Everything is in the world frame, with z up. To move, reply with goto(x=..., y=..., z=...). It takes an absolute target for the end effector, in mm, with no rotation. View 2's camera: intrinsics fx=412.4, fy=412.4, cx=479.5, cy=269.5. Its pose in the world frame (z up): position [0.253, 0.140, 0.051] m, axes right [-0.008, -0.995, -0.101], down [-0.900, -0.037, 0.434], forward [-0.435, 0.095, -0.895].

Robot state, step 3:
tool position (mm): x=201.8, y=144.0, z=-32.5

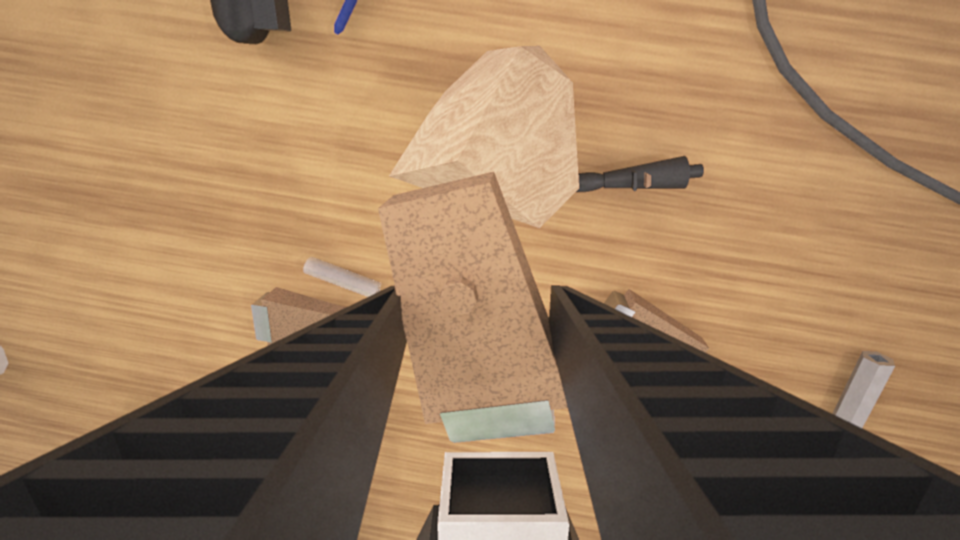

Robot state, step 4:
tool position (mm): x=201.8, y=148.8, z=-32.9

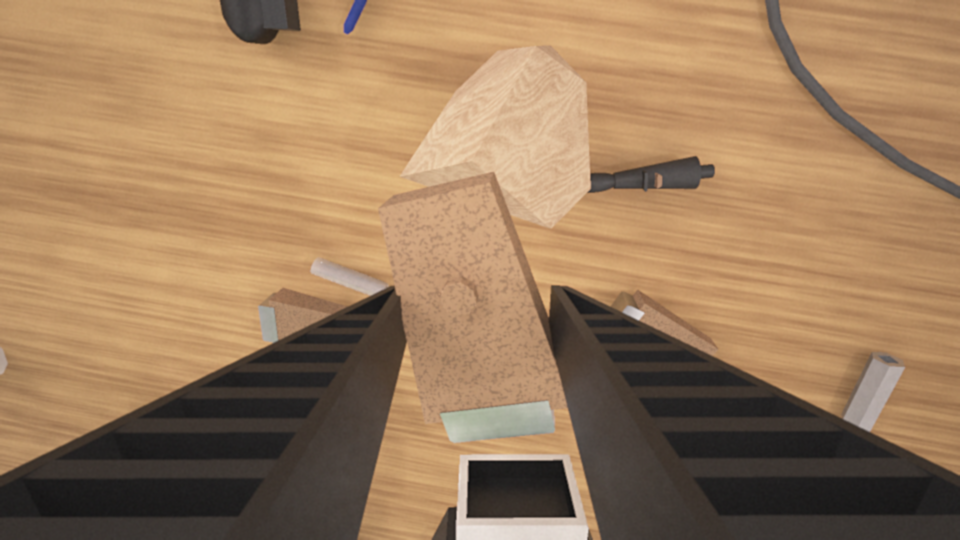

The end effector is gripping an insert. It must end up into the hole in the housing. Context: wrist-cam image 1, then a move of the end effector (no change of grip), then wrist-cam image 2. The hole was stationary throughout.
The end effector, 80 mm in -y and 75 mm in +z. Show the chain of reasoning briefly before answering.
Now at x=201.8, y=148.8, z=-32.9
Move by x=0.0, y=-80.0, z=75.0
x: 201.8 + 0.0 = 201.8
y: 148.8 - 80.0 = 68.8
z: -32.9 + 75.0 = 42.1
So: goto(x=201.8, y=68.8, z=42.1)
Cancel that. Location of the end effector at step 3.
x=201.8, y=144.0, z=-32.5
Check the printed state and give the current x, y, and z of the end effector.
x=201.8, y=148.8, z=-32.9
